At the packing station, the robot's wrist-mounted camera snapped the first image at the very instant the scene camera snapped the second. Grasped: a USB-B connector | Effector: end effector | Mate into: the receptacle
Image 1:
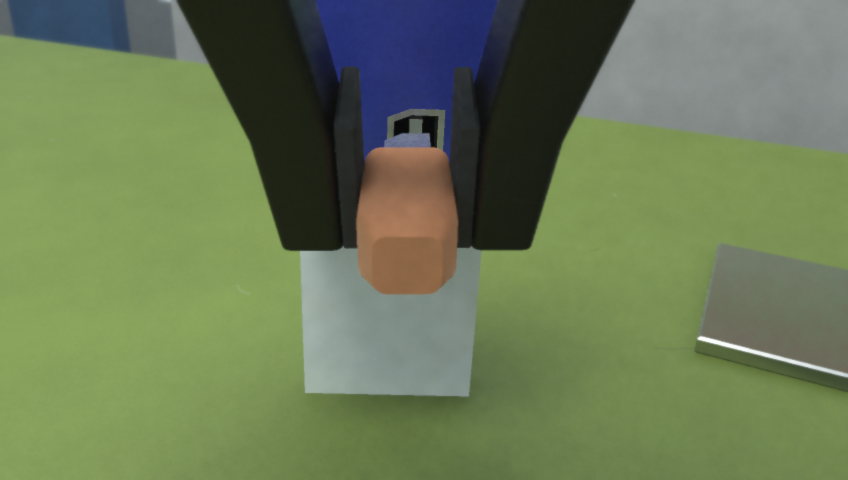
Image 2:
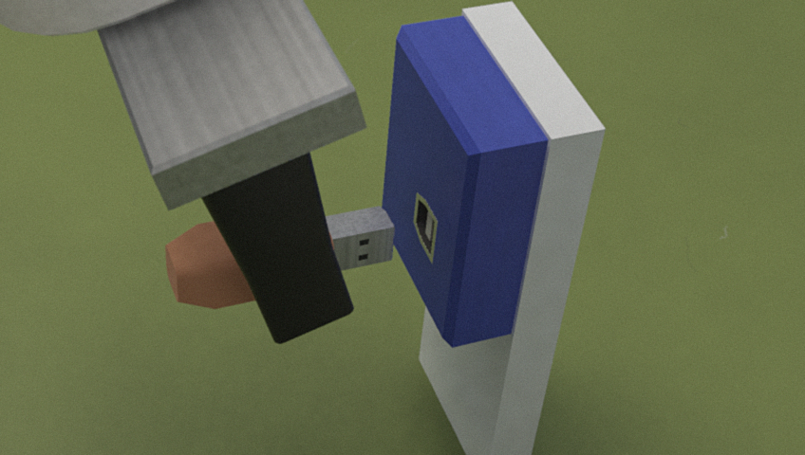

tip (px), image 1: [407, 156]
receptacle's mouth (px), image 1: [415, 138]
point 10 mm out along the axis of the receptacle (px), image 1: [416, 158]
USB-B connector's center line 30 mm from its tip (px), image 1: [407, 233]
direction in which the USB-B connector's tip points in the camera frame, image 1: [-0.02, -0.44, 0.90]
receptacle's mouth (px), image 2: [425, 224]
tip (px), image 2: [386, 230]
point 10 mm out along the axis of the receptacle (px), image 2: [372, 235]
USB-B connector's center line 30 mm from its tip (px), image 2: [222, 263]
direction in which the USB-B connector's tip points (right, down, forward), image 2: [0.93, -0.19, 0.31]
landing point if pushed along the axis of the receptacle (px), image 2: [421, 223]
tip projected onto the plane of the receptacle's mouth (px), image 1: [407, 142]

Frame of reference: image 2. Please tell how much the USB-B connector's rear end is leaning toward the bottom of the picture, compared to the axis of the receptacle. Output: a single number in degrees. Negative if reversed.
0

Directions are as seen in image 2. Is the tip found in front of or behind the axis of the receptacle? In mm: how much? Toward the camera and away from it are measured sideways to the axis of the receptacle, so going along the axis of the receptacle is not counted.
behind, 2 mm

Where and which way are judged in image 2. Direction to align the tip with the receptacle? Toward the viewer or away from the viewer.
toward

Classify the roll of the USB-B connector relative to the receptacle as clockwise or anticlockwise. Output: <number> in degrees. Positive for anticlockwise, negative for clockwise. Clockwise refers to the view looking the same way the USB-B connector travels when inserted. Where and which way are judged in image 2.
+2

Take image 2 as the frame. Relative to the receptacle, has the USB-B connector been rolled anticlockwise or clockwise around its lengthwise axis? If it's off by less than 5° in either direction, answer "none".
none

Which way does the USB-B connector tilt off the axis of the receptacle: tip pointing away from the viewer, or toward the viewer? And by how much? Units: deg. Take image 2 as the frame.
0°

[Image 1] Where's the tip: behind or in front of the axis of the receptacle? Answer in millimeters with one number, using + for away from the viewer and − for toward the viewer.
+1

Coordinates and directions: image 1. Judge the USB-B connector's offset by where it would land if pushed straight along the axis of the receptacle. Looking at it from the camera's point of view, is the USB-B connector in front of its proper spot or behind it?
behind

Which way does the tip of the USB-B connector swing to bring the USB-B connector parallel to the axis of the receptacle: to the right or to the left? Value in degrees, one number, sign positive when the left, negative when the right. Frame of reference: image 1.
0

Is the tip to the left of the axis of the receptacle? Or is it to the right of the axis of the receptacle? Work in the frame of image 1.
left

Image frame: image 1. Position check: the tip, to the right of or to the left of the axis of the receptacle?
left
